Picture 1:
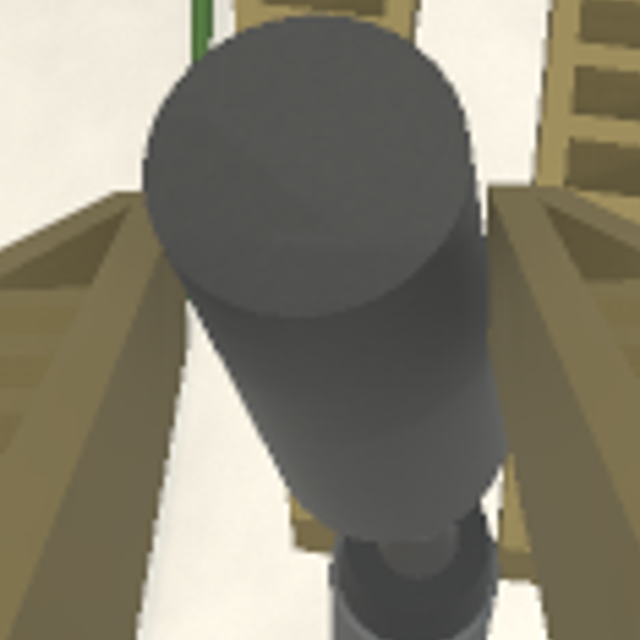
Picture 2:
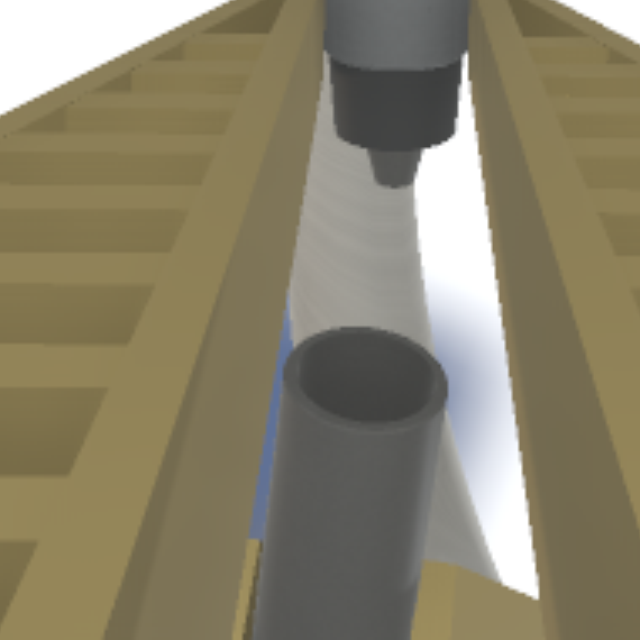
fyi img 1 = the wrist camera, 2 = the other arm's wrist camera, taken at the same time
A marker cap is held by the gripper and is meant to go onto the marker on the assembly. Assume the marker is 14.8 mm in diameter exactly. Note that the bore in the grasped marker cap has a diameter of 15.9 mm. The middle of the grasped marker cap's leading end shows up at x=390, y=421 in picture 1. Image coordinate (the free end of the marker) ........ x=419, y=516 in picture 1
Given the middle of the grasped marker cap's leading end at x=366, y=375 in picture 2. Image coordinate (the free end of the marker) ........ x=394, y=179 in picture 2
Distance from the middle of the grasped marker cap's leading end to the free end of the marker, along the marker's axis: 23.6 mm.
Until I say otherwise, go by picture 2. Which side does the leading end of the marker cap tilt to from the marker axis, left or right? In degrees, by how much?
right, 6.3°
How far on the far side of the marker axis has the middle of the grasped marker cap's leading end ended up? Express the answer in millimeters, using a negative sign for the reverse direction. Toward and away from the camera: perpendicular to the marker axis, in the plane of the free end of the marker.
1
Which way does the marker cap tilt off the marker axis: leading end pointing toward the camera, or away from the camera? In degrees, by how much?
toward, 3.6°
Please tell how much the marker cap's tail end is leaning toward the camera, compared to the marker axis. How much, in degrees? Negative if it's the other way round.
-3.6
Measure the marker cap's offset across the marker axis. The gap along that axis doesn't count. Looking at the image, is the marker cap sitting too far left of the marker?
Yes
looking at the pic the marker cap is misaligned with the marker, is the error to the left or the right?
to the left
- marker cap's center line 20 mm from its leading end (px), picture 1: x=360, y=330
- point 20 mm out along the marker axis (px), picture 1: x=426, y=436
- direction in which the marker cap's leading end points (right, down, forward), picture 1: [0.12, 0.52, 0.85]
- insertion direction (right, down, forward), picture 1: [0.00, 0.56, 0.83]
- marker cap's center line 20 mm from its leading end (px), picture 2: x=346, y=526
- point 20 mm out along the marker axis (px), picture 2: x=392, y=348
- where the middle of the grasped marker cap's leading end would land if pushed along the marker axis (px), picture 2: x=368, y=177
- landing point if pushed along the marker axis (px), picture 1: x=385, y=517
